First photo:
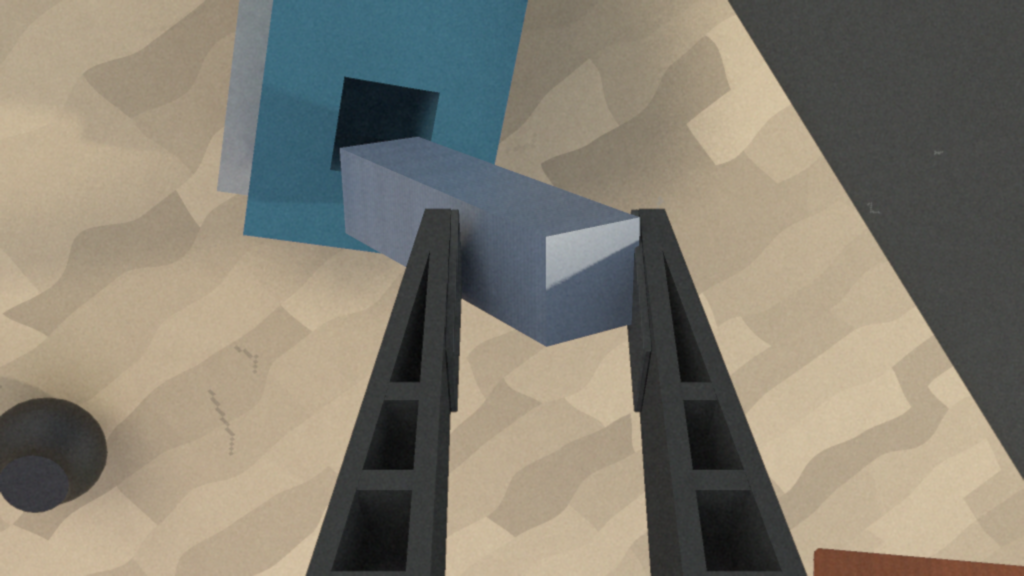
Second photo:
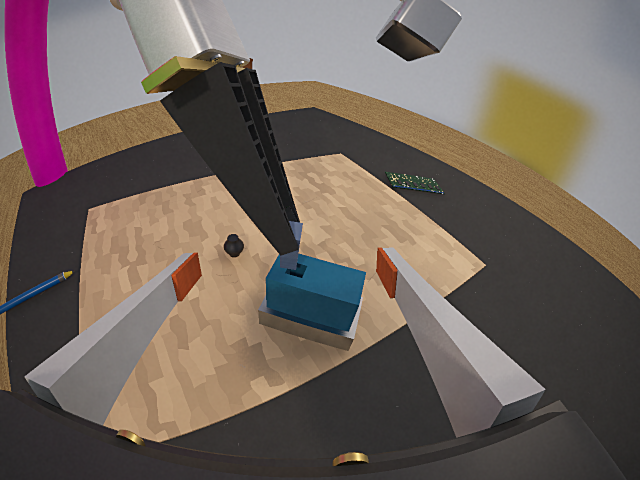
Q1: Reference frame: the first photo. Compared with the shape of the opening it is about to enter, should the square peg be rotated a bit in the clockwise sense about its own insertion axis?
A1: Yes

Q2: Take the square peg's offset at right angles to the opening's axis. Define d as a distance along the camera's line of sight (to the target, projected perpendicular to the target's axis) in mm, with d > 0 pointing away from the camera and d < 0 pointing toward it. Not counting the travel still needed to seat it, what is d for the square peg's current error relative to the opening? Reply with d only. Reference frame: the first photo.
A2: 5.0

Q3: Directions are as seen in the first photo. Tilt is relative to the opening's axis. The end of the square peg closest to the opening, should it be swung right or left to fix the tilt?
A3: It should be swung right.

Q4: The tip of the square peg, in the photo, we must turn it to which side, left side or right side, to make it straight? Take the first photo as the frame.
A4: right

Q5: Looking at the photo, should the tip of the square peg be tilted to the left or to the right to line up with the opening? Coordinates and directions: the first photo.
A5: To the right.

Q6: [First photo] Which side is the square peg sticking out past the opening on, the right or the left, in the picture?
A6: left
